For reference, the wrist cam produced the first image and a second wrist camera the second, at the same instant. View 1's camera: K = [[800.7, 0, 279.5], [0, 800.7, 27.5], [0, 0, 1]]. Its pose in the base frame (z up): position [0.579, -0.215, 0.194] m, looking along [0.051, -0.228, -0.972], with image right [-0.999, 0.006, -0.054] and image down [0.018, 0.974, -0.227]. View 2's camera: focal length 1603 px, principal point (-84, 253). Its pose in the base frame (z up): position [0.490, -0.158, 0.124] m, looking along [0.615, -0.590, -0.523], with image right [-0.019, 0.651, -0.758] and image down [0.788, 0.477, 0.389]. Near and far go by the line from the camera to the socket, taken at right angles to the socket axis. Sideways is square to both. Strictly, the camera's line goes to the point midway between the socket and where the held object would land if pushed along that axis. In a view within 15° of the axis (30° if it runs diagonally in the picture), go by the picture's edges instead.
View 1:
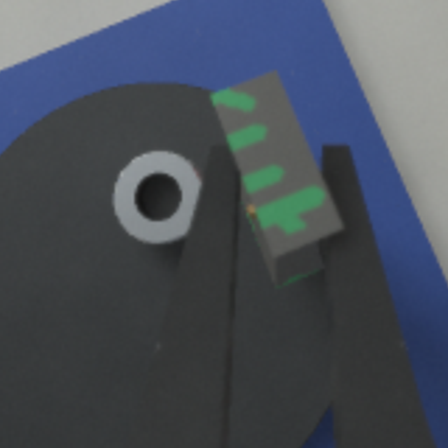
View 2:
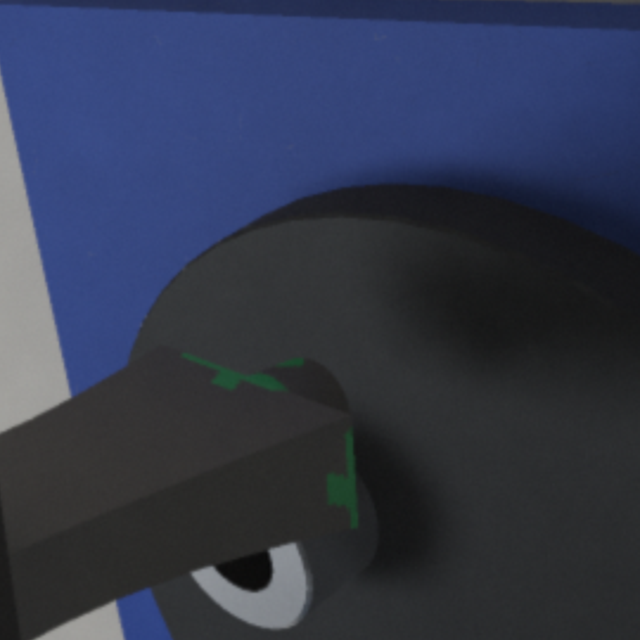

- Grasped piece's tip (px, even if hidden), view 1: (276, 224)
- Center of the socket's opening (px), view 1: (158, 196)
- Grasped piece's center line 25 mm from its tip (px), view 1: (276, 202)
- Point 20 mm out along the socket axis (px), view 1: (136, 194)
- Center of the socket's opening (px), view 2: (233, 548)
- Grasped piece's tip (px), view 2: (315, 404)
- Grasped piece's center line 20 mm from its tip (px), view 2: (139, 477)
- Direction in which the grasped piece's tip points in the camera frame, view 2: [0.85, -0.27, 0.45]
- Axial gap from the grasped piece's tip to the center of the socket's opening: 0.9 mm
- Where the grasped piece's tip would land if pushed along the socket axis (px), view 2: (321, 399)
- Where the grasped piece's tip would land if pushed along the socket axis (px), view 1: (277, 224)
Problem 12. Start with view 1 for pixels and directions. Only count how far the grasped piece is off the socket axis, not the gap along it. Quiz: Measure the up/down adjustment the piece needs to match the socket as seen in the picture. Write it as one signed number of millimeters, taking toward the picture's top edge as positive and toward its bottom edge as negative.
+5.6 mm
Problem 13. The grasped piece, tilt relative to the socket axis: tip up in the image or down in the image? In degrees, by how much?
Down, 9 degrees
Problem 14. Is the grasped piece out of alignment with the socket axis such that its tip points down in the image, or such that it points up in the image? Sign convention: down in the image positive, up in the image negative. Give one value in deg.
9
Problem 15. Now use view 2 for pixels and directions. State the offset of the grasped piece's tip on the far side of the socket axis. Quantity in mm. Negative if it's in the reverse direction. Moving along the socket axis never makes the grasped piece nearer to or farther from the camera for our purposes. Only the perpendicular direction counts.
-24.6
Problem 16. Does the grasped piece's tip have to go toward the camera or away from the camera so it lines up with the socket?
Away
